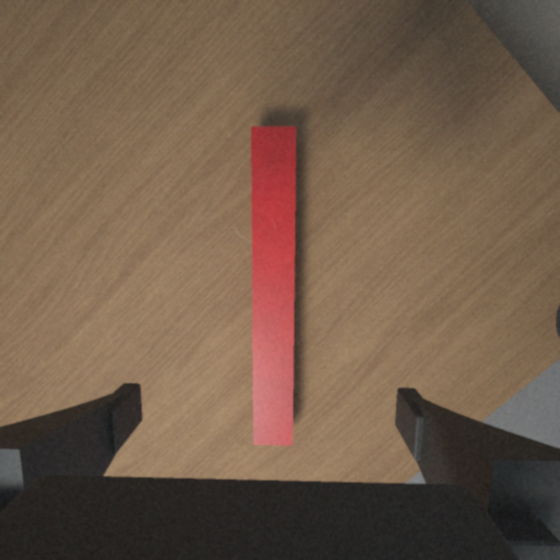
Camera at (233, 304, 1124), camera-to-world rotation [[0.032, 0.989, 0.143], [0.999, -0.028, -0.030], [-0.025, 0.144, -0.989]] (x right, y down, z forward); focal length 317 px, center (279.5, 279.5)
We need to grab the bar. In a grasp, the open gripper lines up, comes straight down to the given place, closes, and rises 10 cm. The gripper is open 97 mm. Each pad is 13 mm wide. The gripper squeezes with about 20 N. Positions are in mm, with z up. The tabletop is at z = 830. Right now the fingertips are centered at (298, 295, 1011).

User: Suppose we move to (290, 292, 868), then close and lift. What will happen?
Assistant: The fingers miss it, and close on air.

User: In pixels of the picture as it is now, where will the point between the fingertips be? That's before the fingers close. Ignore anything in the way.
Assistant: (275, 303)
